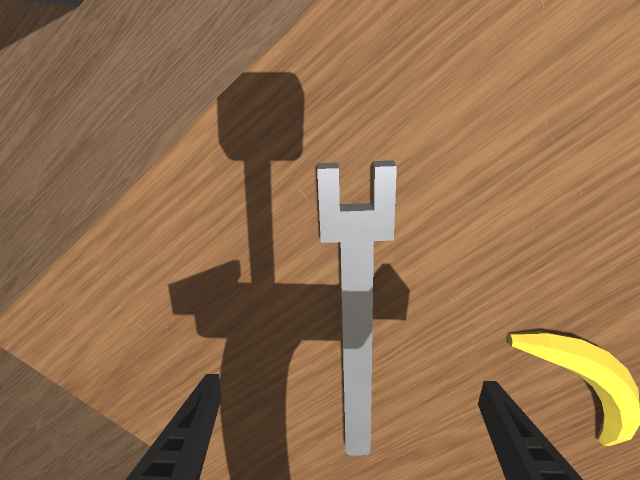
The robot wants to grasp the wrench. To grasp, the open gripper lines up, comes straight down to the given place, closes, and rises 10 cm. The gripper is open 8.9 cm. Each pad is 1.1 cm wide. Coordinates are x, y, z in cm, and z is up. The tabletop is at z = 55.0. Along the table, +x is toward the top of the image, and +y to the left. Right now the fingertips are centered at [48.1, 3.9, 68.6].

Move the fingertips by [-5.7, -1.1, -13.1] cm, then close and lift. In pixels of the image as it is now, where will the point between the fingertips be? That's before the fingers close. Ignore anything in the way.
[353, 304]

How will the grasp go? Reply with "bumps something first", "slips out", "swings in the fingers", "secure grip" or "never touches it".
secure grip

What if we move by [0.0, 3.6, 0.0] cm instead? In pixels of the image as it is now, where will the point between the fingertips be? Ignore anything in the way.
[243, 387]

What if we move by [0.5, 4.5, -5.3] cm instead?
[245, 290]

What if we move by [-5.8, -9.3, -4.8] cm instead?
[527, 404]

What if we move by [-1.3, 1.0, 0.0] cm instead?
[321, 415]

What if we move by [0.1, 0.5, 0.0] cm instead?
[336, 386]

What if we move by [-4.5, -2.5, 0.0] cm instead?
[411, 475]

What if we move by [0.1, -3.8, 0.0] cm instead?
[462, 387]
